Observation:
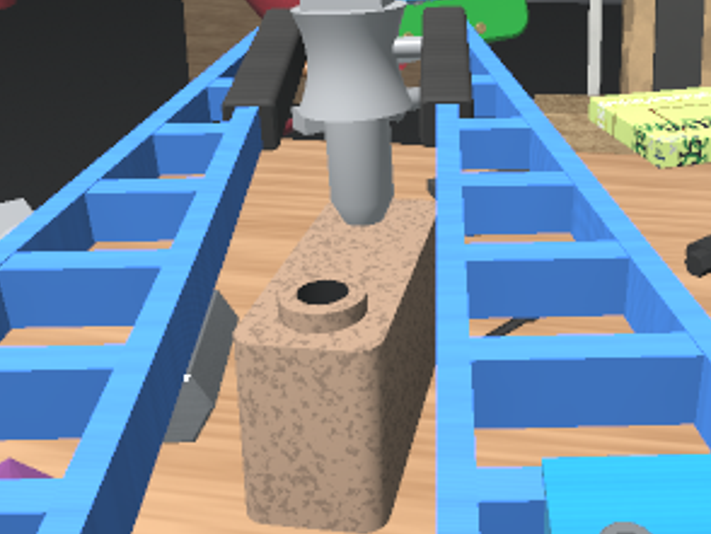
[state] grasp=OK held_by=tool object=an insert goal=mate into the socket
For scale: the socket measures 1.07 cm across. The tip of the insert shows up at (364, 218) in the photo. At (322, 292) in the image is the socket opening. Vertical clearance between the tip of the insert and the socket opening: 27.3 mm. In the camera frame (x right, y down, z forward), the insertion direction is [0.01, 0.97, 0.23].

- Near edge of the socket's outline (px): (322, 304)
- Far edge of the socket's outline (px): (322, 279)
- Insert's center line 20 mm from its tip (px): (355, 102)
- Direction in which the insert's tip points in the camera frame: [0.05, 0.98, 0.19]
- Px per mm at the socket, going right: 5.0
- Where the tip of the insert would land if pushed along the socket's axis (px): (369, 366)
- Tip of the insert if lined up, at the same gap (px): (316, 164)
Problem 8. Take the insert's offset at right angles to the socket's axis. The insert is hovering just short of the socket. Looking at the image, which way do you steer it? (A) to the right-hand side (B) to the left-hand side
B
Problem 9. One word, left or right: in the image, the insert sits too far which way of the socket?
right
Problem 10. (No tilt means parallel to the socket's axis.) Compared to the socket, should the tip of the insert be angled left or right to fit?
Left.
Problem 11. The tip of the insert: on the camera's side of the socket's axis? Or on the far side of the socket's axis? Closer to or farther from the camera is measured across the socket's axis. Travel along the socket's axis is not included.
Camera's side
